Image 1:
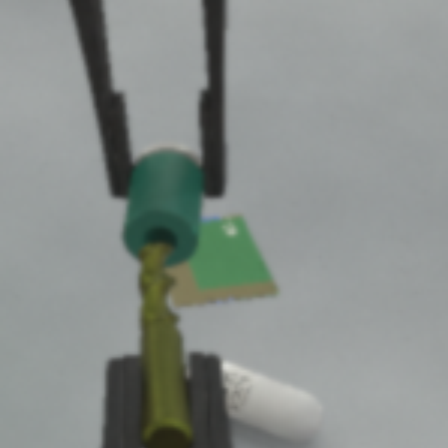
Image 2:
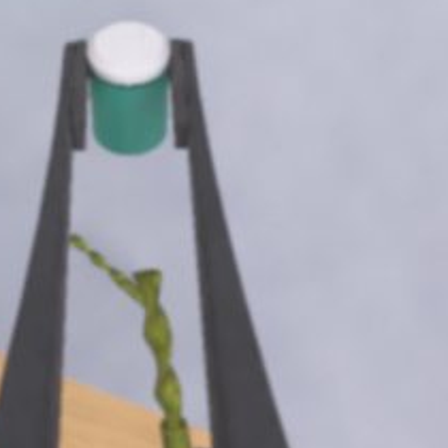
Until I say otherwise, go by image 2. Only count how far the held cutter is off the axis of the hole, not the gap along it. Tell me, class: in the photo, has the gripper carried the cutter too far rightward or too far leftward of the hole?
It has carried it too far rightward.
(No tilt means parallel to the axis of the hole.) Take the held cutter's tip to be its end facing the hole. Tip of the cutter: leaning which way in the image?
Left
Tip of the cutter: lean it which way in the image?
Right
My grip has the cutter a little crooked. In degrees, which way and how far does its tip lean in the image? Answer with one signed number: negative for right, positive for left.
8°
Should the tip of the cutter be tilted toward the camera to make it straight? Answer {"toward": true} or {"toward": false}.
{"toward": true}
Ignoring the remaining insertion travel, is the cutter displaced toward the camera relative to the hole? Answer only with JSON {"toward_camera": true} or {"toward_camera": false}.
{"toward_camera": true}
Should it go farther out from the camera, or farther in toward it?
Farther out from the camera, 19.1 mm.
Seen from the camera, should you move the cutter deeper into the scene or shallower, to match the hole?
Deeper
